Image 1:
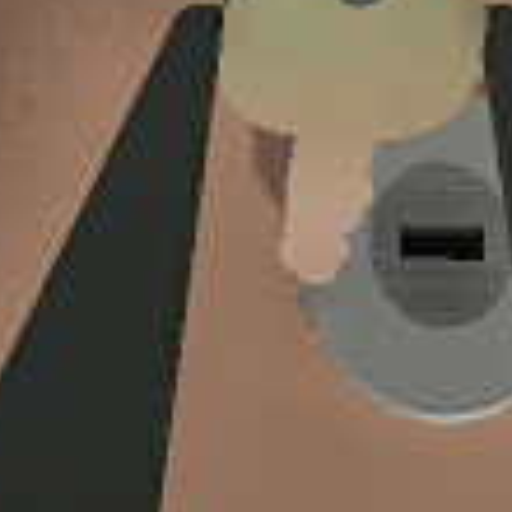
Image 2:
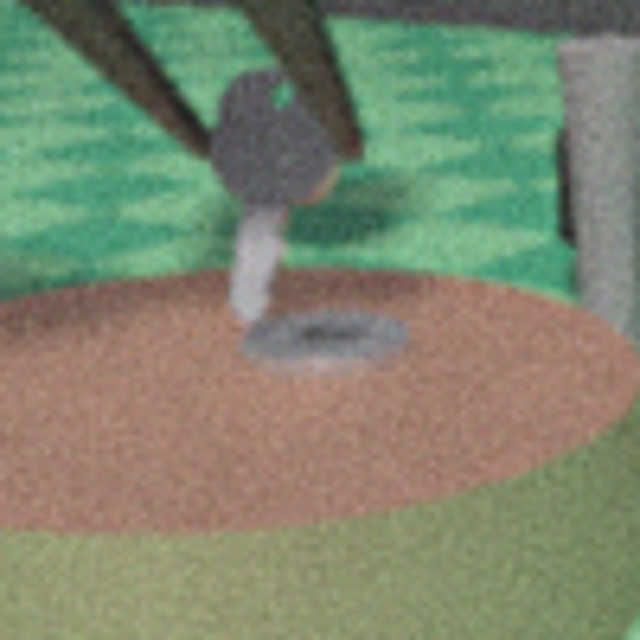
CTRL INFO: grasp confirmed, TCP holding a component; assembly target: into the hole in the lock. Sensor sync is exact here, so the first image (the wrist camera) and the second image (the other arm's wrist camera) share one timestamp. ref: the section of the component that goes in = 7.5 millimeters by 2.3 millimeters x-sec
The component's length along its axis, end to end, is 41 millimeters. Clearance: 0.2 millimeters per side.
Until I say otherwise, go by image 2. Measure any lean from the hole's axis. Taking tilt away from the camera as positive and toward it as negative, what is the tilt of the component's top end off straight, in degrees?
+18°

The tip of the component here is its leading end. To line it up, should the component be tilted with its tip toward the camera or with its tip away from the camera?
Tilt it 18° with its tip away from the camera.

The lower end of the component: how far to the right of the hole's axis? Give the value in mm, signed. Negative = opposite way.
-11.5

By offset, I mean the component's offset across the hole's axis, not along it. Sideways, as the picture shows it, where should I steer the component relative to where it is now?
Further right

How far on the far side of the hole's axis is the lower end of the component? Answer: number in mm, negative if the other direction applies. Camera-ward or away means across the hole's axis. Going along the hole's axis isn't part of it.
+2.1

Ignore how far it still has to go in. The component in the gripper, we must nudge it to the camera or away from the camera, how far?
To the camera, 2.1 mm.

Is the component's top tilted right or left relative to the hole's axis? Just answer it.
Right

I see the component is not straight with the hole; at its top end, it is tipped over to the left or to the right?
It is tipped to the right.
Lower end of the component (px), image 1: (319,271)
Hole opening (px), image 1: (441,242)
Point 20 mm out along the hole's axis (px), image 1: (461,174)
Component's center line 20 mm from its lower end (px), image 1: (340,114)
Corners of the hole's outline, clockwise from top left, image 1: (399,224), (483,226), (484,260), (399,258)
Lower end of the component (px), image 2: (251,323)
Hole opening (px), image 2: (325,334)
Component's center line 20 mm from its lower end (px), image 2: (269,198)
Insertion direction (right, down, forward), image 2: [0.05, 0.98, 0.19]
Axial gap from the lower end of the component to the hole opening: 1.9 mm
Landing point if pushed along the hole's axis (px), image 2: (252,334)
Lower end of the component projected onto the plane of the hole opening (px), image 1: (318,276)
